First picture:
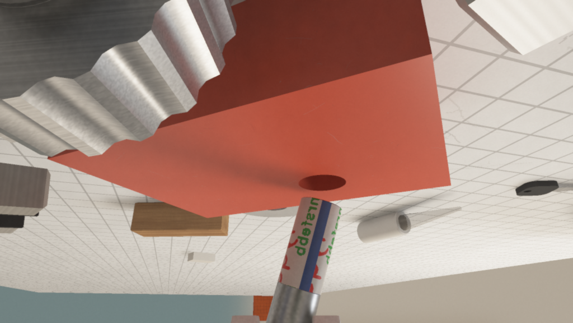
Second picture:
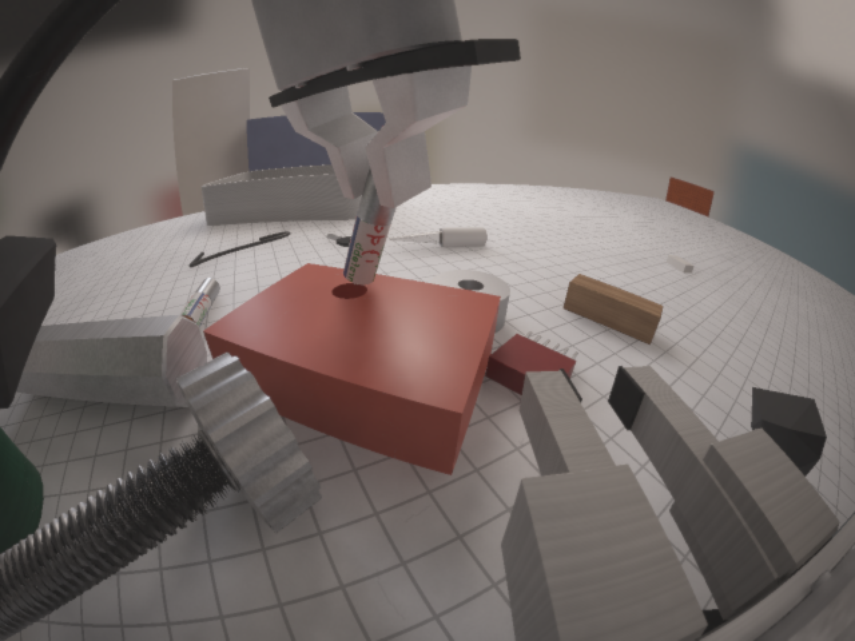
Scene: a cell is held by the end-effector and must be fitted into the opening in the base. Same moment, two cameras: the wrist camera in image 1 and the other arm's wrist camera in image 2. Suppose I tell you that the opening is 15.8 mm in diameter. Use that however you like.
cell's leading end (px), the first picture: [321, 203]
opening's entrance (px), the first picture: [322, 183]
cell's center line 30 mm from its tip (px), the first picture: [297, 293]
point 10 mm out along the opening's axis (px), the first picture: [323, 212]
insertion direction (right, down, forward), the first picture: [0.00, -0.92, 0.40]
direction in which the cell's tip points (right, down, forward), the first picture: [0.28, -0.92, 0.27]
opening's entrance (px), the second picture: [349, 290]
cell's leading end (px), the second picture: [358, 275]
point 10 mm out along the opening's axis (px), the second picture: [348, 269]
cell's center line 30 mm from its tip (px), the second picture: [375, 213]
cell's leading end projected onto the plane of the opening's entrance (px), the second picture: [359, 286]
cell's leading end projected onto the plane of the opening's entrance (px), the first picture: [320, 188]
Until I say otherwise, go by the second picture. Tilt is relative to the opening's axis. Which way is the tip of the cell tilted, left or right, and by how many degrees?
Left, 14 degrees
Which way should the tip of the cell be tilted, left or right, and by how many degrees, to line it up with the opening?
Right, 14 degrees
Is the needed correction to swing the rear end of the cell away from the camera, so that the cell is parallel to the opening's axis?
yes
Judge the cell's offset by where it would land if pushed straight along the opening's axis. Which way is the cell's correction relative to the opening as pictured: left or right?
Left
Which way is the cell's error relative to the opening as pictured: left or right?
Right
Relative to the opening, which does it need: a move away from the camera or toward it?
toward
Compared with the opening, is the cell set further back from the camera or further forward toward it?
Further back
